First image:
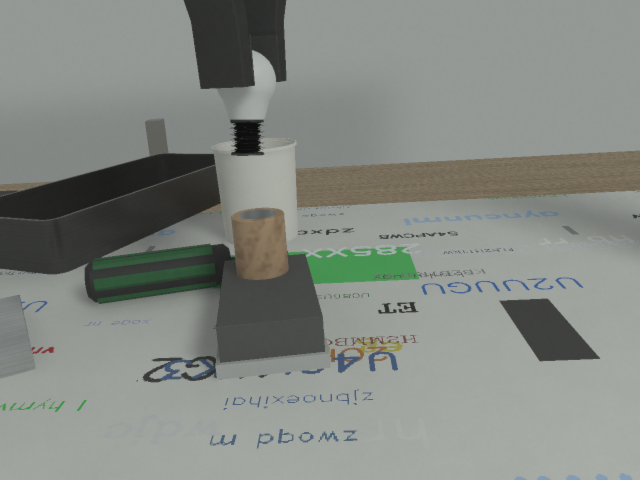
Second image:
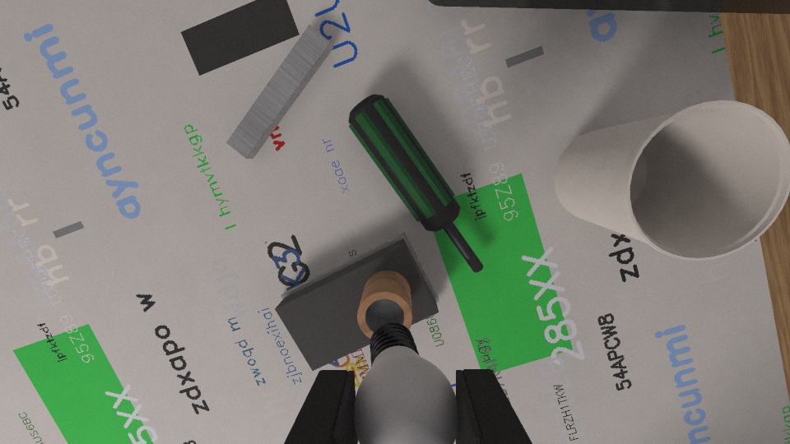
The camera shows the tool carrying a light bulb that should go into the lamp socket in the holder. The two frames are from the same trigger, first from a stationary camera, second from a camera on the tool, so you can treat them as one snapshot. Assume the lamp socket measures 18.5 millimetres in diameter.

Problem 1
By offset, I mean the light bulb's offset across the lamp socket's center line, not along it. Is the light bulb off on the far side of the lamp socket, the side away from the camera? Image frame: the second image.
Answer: No
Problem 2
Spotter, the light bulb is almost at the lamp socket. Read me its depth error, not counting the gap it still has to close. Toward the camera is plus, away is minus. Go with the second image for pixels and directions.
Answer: +5 mm
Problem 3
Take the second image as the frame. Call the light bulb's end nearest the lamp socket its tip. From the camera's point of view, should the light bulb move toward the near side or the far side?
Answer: Toward the far side.
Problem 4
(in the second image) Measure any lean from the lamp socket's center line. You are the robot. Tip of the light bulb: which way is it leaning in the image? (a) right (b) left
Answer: b
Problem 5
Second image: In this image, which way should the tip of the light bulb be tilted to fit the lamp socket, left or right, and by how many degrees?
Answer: Right, 8 degrees
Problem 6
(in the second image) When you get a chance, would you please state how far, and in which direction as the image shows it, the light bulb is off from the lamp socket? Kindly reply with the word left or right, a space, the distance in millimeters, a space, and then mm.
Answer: right 4 mm
